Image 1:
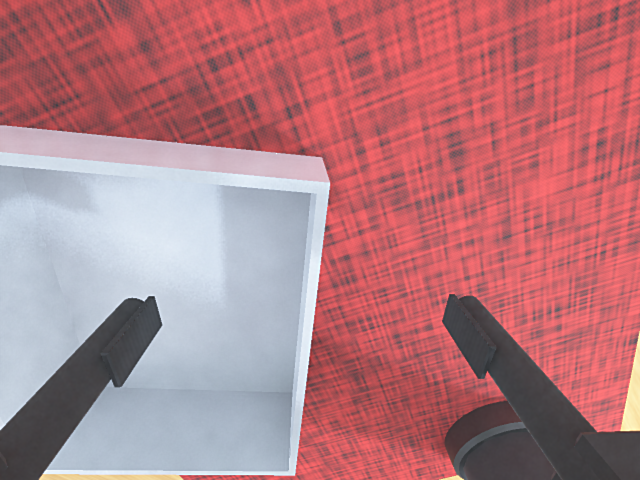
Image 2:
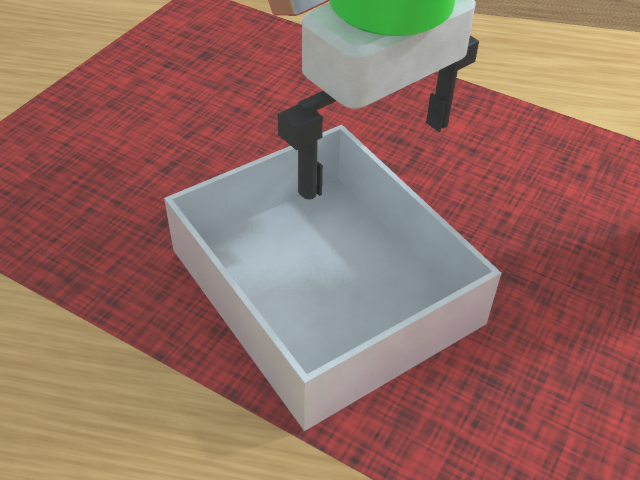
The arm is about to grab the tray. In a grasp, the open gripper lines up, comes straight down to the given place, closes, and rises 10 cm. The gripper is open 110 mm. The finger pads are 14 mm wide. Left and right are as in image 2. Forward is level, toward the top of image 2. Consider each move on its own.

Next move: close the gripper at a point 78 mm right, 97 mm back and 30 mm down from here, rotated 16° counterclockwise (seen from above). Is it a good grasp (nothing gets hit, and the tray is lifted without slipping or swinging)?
No

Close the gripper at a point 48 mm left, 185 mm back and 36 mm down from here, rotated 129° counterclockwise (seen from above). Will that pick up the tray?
No

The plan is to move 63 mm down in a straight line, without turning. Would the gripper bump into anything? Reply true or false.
true

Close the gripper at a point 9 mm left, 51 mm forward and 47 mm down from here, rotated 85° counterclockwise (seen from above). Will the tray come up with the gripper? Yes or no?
No

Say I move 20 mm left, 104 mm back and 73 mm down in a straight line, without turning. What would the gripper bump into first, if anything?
The tray

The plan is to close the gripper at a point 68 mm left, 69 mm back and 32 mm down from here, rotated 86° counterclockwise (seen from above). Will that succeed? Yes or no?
No
